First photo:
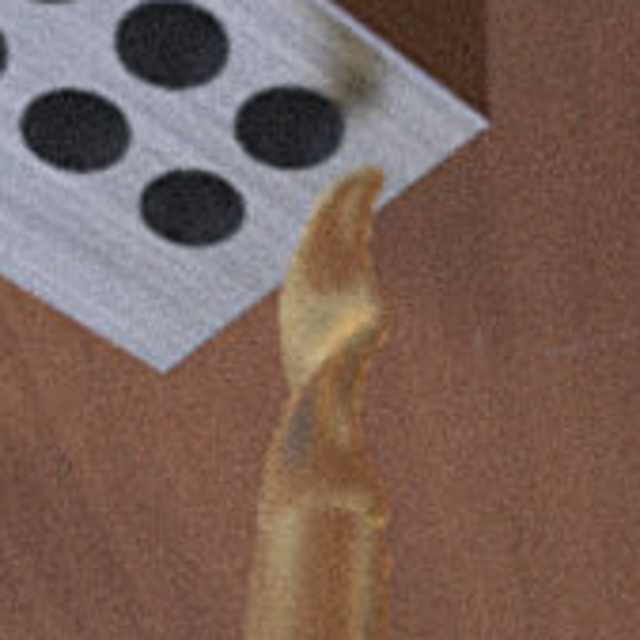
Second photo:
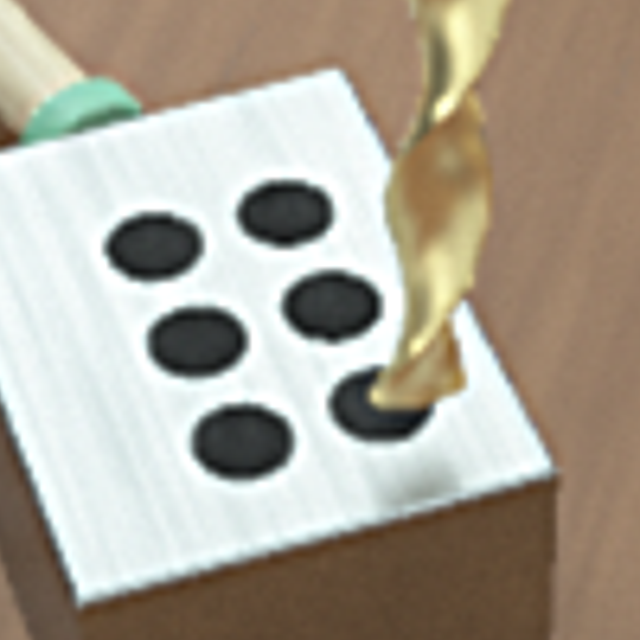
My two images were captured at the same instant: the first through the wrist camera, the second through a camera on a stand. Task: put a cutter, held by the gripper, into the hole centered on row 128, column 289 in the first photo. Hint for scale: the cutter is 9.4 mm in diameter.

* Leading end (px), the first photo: x=345, y=202
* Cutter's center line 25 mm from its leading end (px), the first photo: x=333, y=376
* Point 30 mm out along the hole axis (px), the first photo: x=277, y=387
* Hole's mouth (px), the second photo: x=381, y=404
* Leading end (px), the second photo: x=419, y=390
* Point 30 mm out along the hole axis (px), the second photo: x=379, y=163
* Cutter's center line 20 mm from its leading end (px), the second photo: x=436, y=201
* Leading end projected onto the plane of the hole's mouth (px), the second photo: x=418, y=440
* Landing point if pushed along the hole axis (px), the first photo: x=346, y=150
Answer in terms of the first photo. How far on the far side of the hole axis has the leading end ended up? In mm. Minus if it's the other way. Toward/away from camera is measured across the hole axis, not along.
2.2
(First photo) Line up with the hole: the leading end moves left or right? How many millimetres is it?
5.0 mm left
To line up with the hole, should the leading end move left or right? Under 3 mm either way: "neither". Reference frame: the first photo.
Left
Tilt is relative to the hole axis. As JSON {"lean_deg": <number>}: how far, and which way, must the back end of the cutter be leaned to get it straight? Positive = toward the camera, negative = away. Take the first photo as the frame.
{"lean_deg": -11}
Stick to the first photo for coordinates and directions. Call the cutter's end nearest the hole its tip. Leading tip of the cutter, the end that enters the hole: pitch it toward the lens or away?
Toward the lens
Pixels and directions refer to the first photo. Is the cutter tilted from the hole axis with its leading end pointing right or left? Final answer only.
Right
